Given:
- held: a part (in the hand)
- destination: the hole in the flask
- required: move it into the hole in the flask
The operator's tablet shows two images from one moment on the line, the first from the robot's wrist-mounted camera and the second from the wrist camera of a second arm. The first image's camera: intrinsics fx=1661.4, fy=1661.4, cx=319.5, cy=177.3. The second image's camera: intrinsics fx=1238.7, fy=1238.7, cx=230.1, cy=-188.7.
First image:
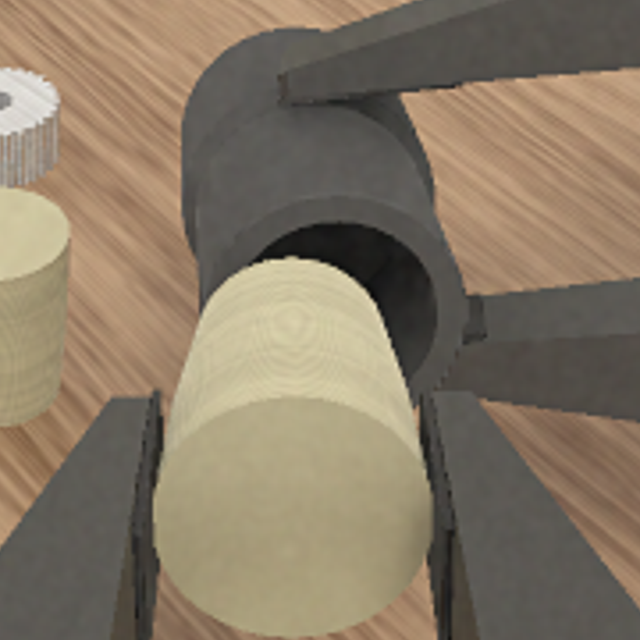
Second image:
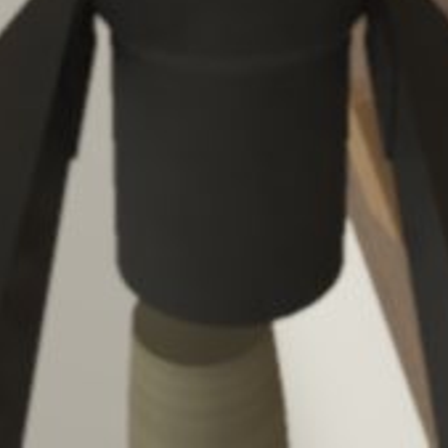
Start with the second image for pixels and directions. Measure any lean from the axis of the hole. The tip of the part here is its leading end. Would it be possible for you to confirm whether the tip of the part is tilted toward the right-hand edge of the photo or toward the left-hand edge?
It is tilted toward the left-hand edge.
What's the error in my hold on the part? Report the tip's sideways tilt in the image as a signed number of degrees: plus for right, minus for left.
-2°
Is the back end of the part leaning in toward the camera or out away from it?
away
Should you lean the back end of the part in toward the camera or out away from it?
toward
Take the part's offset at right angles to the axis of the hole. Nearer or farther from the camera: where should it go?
nearer
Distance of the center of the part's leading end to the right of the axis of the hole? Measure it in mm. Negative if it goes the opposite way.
-4.0
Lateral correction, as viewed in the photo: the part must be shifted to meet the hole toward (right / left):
Right
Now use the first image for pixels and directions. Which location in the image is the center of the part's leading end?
(290, 344)
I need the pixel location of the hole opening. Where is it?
(334, 319)
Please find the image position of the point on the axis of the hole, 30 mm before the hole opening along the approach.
(362, 447)
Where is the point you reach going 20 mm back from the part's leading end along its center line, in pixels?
(292, 444)
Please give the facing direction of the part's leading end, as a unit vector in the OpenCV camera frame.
[-0.02, -0.37, 0.93]
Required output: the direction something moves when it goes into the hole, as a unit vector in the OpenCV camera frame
[-0.08, -0.33, 0.94]
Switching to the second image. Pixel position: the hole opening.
(230, 253)
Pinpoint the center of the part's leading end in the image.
(201, 314)
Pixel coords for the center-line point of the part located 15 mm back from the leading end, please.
(206, 400)
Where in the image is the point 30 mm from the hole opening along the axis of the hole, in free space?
(230, 442)
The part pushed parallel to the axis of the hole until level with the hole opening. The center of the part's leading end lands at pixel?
(200, 229)
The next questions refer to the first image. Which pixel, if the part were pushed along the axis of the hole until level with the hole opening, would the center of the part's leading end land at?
(282, 293)
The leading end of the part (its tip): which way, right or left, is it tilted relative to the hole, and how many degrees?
Right, 4°
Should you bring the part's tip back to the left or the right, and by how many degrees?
The left, 4°
